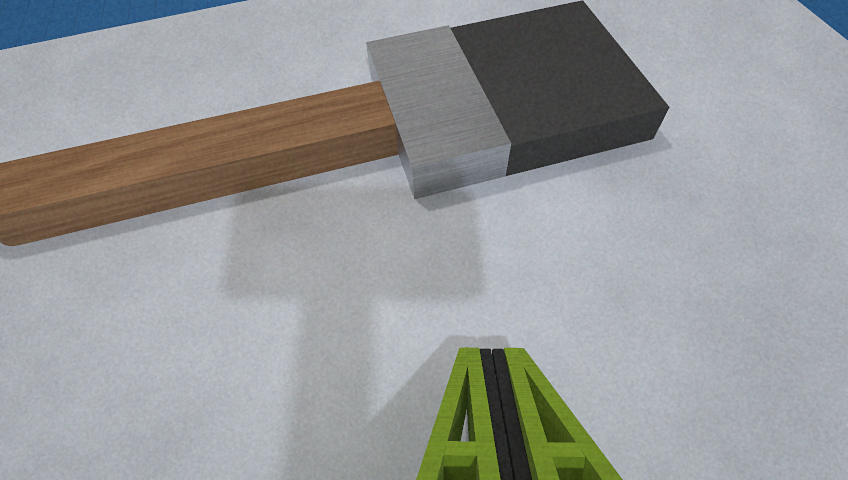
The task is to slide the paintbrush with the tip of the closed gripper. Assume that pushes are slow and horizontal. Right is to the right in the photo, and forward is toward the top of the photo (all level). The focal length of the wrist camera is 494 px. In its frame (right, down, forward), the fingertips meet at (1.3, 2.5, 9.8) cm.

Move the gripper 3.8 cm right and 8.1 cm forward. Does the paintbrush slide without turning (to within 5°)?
No.
